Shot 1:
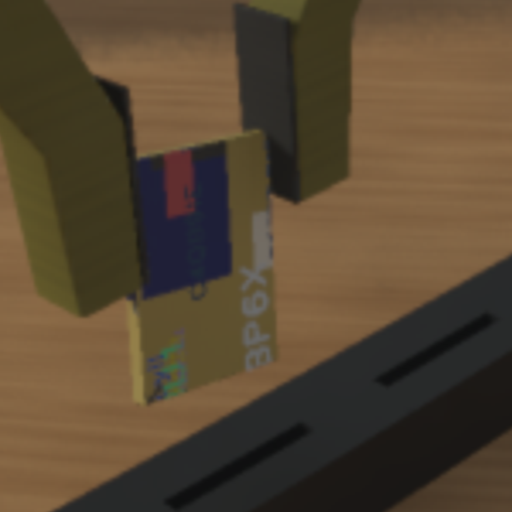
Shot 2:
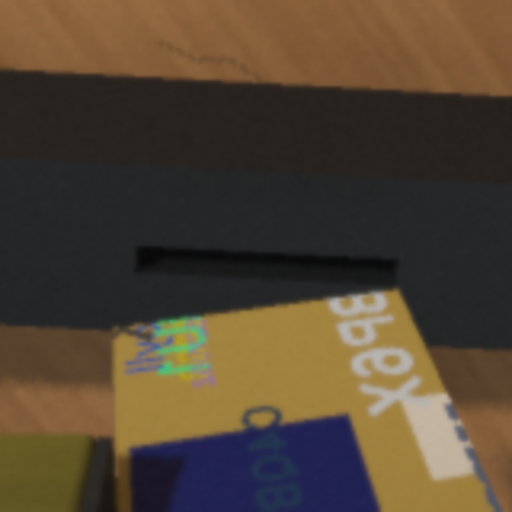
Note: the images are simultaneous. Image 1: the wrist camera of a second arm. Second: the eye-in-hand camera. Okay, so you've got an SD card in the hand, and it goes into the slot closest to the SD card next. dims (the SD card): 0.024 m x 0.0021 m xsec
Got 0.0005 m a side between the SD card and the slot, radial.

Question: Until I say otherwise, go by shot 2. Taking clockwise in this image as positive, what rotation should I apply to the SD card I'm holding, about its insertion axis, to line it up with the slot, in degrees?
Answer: +3°

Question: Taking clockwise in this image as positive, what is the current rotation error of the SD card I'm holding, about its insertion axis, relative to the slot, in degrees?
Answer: -3°

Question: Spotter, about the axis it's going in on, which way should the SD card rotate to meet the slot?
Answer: Clockwise

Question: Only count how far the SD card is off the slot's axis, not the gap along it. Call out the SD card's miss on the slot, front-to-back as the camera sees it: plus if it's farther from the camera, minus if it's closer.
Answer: -4.7 mm

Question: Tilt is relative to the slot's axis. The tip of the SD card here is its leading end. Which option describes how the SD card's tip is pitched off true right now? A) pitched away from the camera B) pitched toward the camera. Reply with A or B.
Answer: A

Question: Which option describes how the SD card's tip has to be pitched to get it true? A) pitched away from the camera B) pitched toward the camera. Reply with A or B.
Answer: B

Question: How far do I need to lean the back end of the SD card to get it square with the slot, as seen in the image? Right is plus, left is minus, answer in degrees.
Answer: -11°
